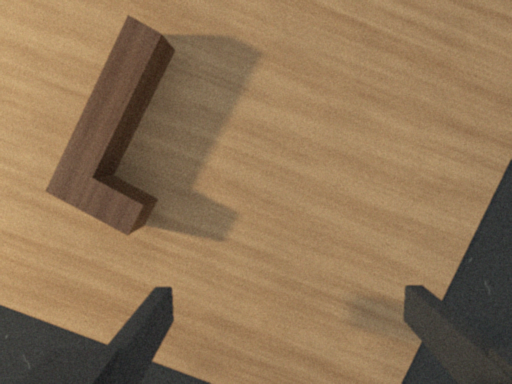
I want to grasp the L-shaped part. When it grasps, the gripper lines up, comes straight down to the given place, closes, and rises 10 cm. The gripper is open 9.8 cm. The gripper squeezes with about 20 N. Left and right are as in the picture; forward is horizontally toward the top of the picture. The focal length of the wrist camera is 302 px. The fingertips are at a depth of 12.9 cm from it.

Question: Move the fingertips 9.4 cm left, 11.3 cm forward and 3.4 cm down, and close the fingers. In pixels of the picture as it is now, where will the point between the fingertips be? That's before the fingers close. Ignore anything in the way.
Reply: (97, 54)

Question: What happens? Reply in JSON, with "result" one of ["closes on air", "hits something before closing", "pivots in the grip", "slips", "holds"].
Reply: {"result": "holds"}
